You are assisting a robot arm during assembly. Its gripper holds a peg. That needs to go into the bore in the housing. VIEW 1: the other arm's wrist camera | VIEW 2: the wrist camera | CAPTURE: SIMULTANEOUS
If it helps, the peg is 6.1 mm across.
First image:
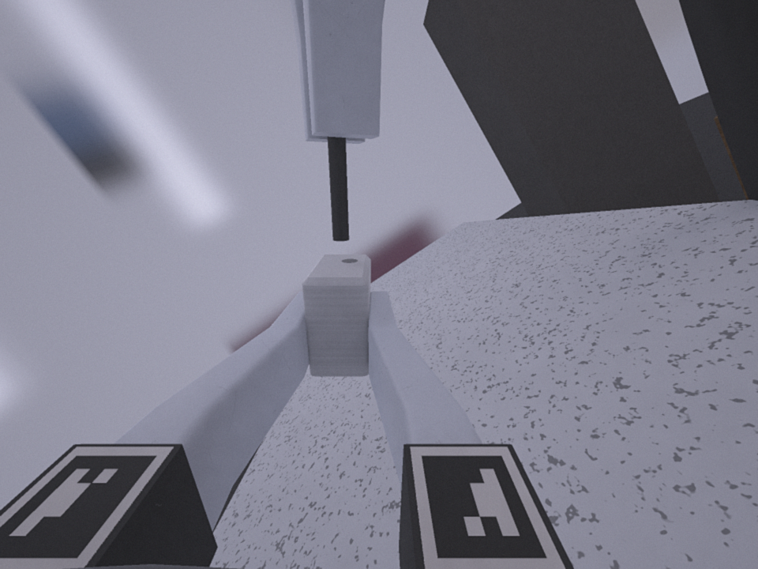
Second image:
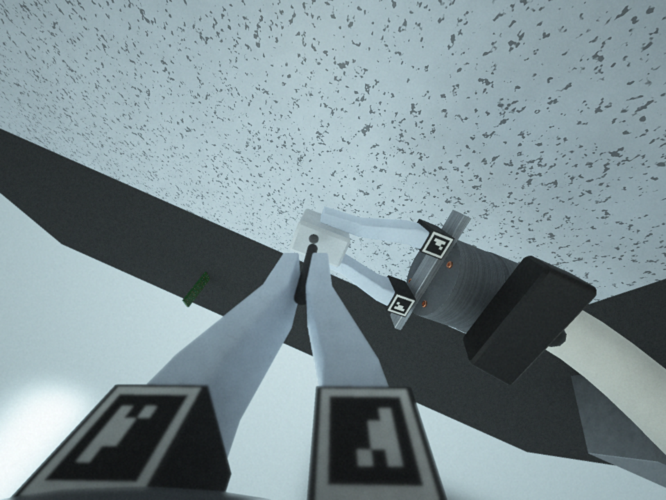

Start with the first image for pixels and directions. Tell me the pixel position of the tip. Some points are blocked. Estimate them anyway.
(341, 239)
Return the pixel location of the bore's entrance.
(349, 260)
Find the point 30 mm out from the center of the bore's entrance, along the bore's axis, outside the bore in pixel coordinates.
(347, 176)
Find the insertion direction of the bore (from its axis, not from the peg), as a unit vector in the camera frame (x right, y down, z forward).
[0.00, 0.94, 0.33]
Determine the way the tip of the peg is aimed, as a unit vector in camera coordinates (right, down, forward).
[0.00, 0.94, 0.33]
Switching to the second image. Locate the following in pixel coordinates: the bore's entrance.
(313, 238)
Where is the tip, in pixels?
(312, 248)
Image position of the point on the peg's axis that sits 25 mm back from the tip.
(308, 267)
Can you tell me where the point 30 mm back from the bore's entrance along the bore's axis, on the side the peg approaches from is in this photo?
(308, 258)
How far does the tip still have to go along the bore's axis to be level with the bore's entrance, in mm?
8 mm
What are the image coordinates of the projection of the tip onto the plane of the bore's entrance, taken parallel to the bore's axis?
(313, 243)
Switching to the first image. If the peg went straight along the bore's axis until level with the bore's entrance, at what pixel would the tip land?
(342, 261)
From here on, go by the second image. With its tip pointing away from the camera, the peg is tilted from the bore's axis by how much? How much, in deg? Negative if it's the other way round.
-0.1
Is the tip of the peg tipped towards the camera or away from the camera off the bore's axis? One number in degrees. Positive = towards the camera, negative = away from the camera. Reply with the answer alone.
0.1
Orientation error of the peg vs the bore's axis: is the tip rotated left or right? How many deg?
0.2 degrees left
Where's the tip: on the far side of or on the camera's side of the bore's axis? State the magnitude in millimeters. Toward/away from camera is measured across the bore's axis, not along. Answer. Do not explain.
3 mm to the far side
